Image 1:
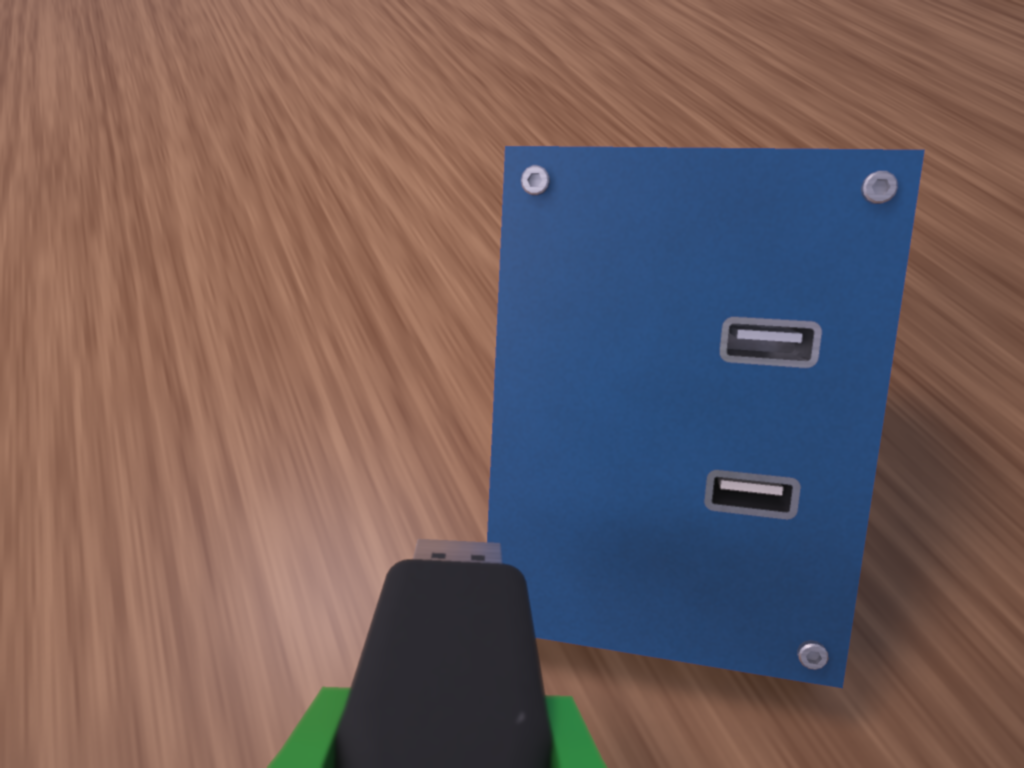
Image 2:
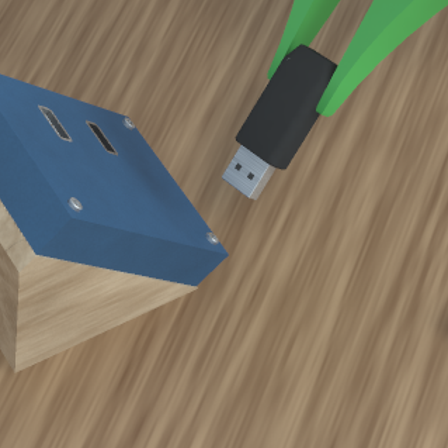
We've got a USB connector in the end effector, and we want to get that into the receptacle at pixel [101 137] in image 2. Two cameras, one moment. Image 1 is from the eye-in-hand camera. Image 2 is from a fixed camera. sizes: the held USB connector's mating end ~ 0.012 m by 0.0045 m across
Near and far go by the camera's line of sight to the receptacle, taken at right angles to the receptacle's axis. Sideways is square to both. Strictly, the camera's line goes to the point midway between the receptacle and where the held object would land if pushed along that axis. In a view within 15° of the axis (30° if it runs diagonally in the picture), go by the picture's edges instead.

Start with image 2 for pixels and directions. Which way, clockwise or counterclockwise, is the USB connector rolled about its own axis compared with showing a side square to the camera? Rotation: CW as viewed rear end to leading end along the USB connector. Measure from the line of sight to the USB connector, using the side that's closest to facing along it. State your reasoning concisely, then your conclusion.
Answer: Across its leading end, its midline runs from [224, 178] to [252, 199]
Square to the camera, that would run from [221, 178] to [256, 199]
So it's rolled about 31° clockwise
Answer: Clockwise
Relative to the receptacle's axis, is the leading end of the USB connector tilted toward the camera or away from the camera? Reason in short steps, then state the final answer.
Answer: If it were straight, the USB connector would be seen about 74° from end-on
It's seen about 80° from end-on
Its rear end leans 80 - 74 = 6° away from the camera, so its leading end points toward the camera
Answer: Toward
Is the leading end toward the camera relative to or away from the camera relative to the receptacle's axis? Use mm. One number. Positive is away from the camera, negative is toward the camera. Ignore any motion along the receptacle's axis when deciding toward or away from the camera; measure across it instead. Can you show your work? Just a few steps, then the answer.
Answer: Image 2: leading end at [238, 189], receptacle at [101, 137]
Image 1: leading end at [458, 555], receptacle at [751, 494]
Let g be the gap along the axis, d the offset away from image 2's camera, and s the offset to the right in image 2
s ≈ 40.6 mm
In image 2 it looks 17.2 mm out along the axis: 0.95 g + 0.31 d - 0.01 s = 17.2
In image 1 it looks -6.9 mm out along the axis: 0.34 g + 0.94 d - 0.01 s = -6.9
Solving: g = 23.6 mm, d = -15.4 mm
Answer: -15.4
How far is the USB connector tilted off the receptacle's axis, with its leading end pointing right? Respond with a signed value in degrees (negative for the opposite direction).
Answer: 14
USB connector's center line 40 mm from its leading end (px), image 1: [444, 760]
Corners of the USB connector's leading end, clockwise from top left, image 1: [417, 537], [501, 542], [498, 571], [415, 567]
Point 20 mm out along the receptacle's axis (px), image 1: [774, 542]
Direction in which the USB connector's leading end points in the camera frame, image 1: [-0.05, -0.15, 0.99]
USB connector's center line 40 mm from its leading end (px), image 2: [309, 73]
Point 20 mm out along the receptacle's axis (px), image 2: [144, 93]
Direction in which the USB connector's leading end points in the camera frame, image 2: [-0.47, 0.84, 0.25]
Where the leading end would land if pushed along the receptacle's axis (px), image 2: [184, 241]
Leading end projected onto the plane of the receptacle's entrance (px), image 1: [496, 500]
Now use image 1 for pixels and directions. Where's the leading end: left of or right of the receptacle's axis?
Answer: Left
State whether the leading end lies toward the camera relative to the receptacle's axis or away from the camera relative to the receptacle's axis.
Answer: Away
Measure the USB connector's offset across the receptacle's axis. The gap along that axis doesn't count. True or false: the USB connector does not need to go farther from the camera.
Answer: True
